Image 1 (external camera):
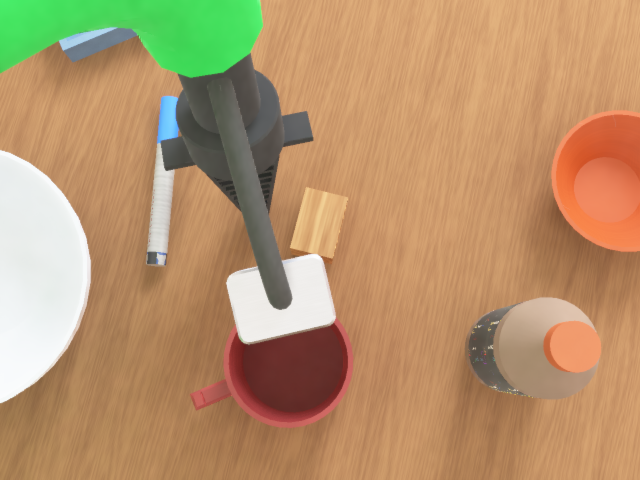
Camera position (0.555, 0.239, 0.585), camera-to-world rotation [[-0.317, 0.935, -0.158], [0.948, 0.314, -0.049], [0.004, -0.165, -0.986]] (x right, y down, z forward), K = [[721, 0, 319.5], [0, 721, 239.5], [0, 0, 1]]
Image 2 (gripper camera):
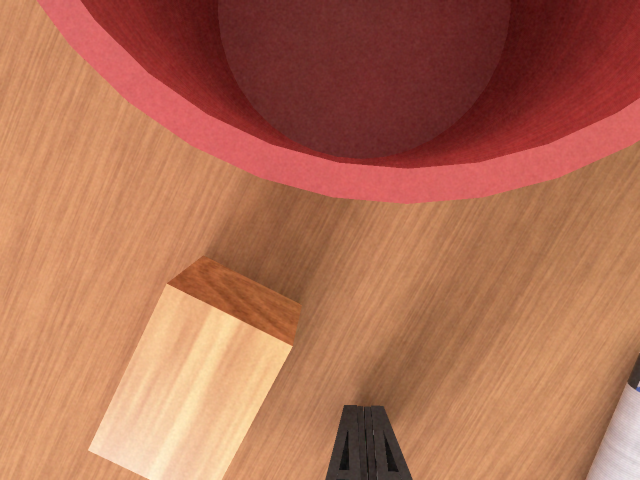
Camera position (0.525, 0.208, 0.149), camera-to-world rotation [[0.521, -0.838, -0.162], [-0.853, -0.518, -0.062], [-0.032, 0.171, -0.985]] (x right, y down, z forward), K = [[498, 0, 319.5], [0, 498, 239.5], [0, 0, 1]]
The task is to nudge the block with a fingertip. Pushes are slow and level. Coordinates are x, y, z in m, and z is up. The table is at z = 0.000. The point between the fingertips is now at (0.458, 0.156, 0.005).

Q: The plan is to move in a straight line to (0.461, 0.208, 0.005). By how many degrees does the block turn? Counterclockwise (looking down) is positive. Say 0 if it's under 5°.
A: 24

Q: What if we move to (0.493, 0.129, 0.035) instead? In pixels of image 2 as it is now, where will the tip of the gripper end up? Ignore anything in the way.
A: (539, 437)

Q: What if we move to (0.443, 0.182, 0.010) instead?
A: (264, 433)
